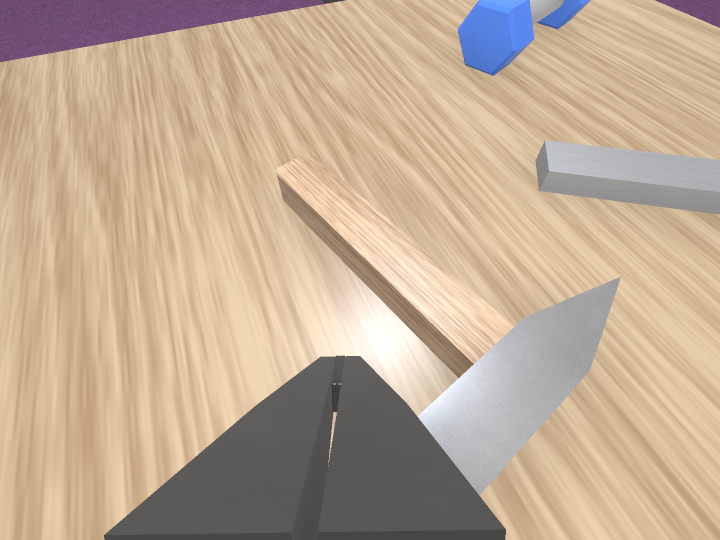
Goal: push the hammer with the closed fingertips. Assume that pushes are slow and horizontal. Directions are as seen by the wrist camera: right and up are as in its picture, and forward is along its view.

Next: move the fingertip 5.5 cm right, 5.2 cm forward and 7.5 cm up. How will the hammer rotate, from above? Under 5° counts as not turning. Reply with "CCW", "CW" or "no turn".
CW

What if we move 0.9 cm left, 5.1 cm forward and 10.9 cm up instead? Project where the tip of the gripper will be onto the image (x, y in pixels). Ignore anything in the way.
(330, 169)
